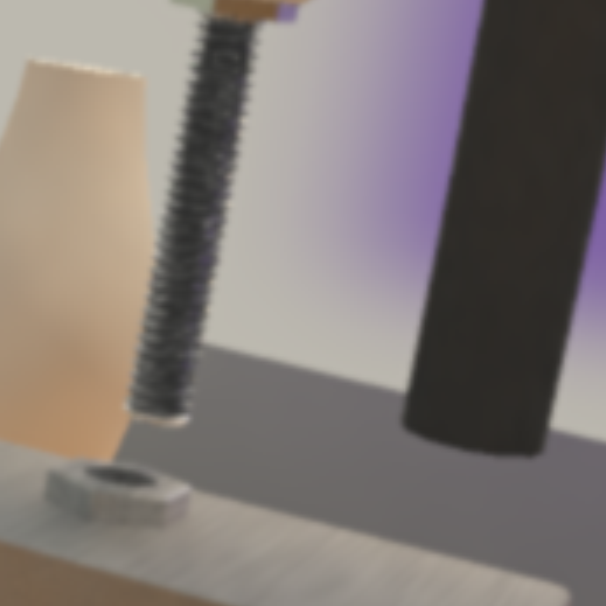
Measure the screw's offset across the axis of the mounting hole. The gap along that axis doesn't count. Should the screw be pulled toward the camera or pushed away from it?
pulled

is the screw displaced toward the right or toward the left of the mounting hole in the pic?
toward the right

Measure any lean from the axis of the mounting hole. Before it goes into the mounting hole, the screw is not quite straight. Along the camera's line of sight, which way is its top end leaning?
Toward the camera

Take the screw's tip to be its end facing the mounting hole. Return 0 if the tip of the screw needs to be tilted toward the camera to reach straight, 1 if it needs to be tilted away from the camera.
0
